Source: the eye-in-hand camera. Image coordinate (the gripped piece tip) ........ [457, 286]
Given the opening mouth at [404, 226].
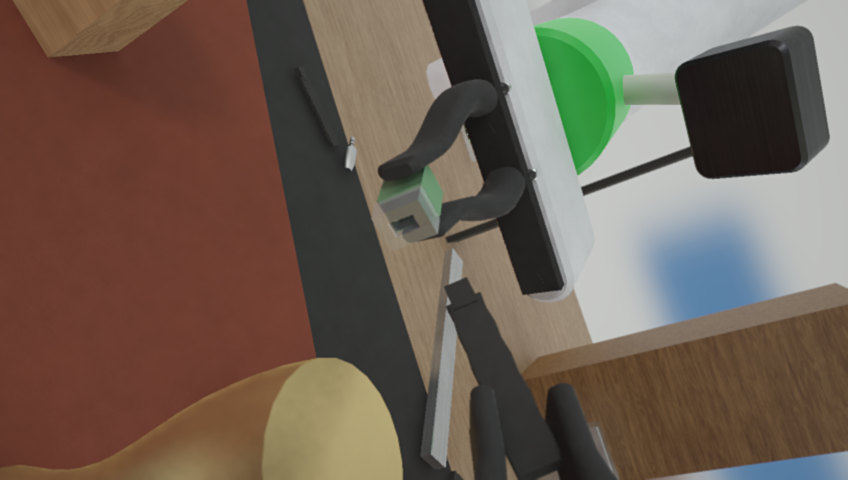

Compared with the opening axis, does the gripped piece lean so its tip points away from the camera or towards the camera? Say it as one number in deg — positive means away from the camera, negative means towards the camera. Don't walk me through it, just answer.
5.0
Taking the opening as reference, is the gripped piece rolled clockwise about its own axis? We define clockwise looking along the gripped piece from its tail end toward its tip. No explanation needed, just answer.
yes
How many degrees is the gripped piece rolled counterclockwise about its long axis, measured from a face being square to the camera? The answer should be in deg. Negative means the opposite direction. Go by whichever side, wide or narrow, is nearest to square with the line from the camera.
-2.1
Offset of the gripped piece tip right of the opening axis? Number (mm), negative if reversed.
16.3
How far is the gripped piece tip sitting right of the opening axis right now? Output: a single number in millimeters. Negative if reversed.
16.3
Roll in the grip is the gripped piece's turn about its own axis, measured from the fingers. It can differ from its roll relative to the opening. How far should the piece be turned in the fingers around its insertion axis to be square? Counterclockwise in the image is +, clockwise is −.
-18.2°
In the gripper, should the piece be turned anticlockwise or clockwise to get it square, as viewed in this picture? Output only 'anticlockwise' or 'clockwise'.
clockwise
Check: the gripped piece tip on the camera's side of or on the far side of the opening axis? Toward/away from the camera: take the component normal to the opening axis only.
far side
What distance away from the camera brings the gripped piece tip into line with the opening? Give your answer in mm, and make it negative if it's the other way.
-11.3
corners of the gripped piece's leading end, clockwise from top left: [443, 286], [466, 276], [470, 287], [448, 297]
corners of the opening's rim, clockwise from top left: [389, 224], [412, 215], [419, 228], [396, 236]
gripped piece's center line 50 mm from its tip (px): [525, 436]
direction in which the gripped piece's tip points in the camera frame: [-0.22, -0.51, 0.83]
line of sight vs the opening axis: 33.4 degrees
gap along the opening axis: 8.1 mm
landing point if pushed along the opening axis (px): [458, 268]
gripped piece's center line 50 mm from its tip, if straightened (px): [445, 449]
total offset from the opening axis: 19.8 mm
